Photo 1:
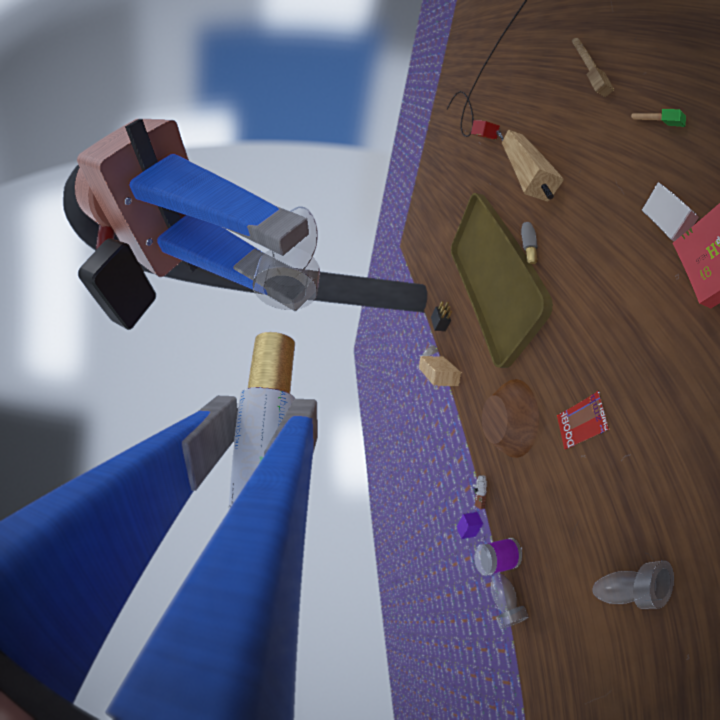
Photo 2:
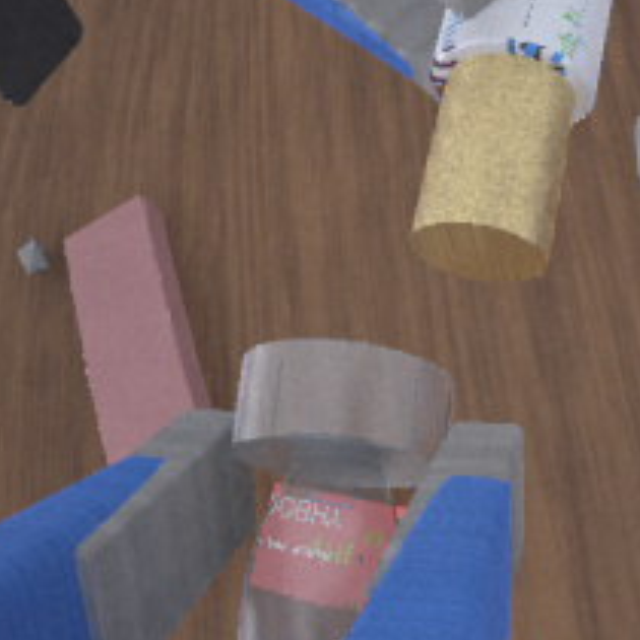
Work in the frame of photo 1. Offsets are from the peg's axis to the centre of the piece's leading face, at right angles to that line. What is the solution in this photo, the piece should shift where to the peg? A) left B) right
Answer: A

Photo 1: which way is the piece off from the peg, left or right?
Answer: right

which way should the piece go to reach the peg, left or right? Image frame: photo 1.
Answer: left

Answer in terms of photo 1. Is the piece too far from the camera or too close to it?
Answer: Too close to the camera, by 15.6 mm.

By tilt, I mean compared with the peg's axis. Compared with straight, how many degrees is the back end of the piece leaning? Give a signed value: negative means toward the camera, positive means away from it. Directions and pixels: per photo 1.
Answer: +5°
